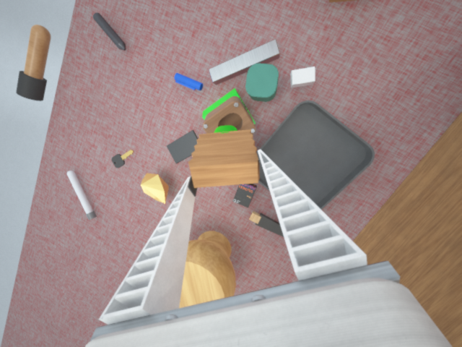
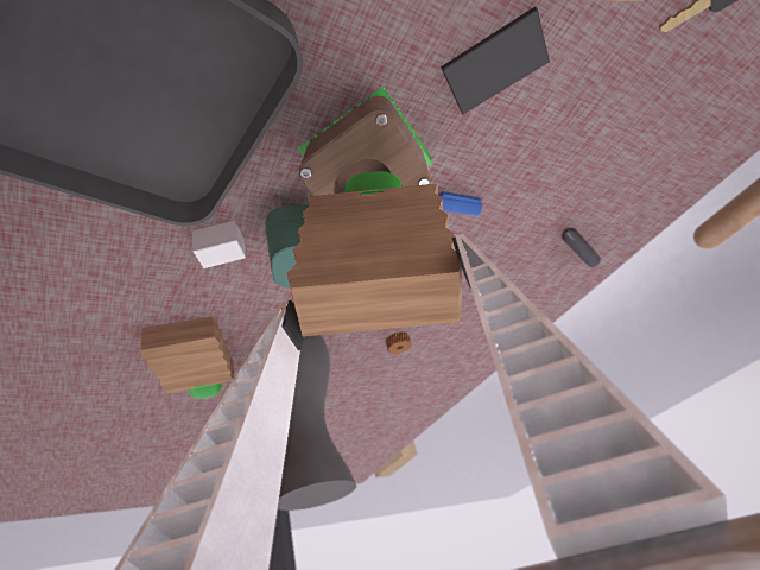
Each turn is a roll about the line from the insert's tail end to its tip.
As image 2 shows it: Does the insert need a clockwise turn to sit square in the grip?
no

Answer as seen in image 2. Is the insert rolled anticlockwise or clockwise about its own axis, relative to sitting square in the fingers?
clockwise

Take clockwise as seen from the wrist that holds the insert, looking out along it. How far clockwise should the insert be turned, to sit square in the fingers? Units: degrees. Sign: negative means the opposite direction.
-18
